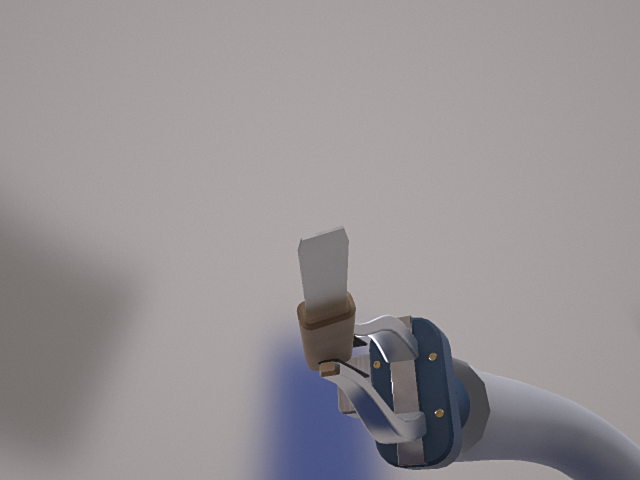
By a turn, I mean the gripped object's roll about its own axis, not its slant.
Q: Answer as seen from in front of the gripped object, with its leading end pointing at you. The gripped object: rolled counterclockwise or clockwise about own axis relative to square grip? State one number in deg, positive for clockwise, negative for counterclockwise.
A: -17
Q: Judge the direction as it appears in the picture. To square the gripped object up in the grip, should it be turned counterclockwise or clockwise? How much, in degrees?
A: 17 degrees clockwise
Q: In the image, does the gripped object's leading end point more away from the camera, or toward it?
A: Toward
